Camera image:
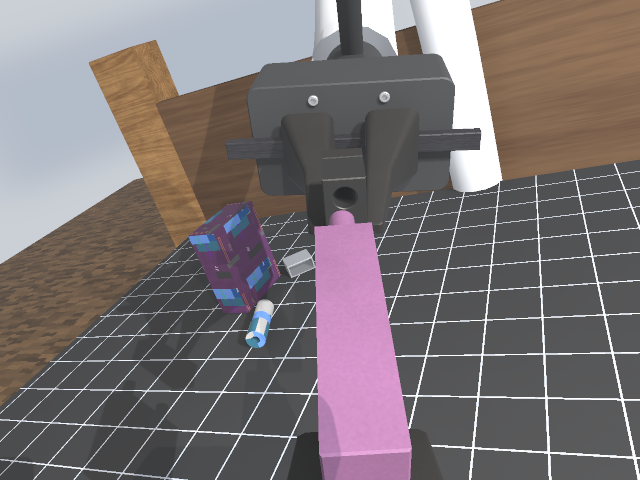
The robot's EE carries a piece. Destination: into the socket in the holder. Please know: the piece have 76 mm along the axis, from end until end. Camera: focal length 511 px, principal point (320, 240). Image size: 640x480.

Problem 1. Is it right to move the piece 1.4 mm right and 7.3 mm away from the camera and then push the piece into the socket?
No. Swing the piece's tail end 2.4 deg towards the camera, pivoting on its tip. Then make that move, and push it straight in.
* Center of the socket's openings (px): (347, 246)
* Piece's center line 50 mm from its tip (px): (358, 414)
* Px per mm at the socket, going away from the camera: 2.3
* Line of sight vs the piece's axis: 40.3 deg
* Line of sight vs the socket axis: 35.1 deg
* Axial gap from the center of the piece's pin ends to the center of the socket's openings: 24.1 mm
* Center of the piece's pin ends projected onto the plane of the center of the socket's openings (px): (342, 229)
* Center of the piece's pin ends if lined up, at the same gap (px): (350, 290)
